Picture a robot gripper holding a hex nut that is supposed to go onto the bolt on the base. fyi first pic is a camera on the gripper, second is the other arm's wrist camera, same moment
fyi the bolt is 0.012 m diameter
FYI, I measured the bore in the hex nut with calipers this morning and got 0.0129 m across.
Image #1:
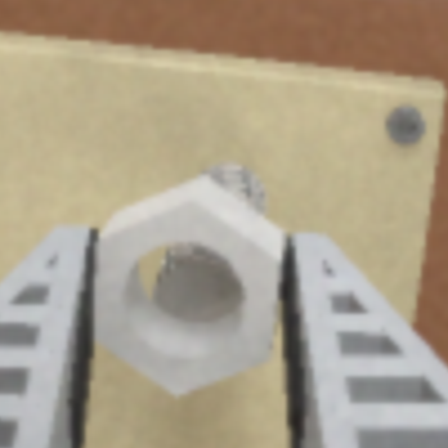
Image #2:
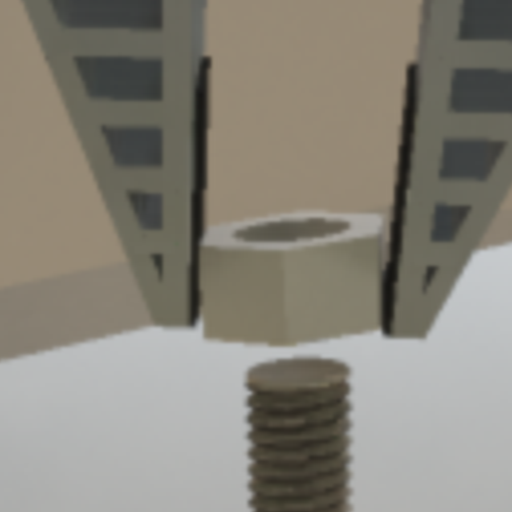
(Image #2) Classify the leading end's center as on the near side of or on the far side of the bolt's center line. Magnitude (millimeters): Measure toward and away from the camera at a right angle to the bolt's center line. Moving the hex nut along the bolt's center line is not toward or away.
far side, 6 mm
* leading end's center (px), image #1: [195, 269]
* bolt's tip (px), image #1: [200, 306]
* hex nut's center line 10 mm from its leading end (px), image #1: [184, 300]
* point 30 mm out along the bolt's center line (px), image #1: [172, 415]
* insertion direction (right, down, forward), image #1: [0.00, -0.23, 0.97]
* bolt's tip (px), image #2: [297, 369]
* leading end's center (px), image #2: [295, 324]
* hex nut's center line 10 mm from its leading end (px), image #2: [291, 232]
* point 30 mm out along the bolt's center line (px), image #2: [293, 78]
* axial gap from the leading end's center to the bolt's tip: 4 mm
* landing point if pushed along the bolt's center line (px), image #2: [296, 356]
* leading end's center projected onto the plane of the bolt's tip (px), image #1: [198, 259]

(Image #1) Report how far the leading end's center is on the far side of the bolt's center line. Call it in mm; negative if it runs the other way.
-6

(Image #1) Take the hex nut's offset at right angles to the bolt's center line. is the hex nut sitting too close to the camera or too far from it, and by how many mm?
too close to the camera, 6 mm
